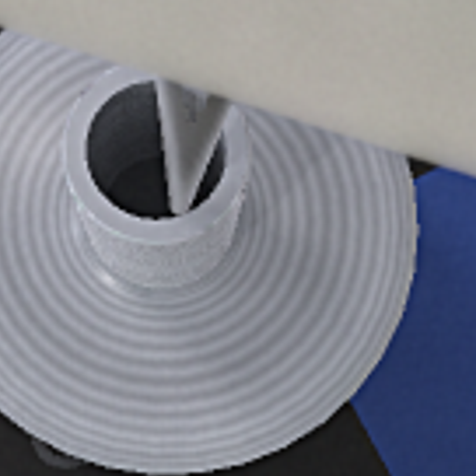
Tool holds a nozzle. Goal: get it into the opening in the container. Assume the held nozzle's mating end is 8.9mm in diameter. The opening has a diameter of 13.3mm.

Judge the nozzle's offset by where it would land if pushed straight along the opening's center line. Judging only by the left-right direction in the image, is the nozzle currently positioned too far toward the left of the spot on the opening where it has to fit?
No
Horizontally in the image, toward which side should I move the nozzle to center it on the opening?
The left.
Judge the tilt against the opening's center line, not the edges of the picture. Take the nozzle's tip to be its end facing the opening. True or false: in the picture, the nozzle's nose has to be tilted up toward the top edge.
True
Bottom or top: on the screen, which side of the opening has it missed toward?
bottom
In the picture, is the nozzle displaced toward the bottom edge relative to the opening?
Yes
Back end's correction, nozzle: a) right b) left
b
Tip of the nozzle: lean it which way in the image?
Right
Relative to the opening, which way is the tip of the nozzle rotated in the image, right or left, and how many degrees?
Left, 2 degrees
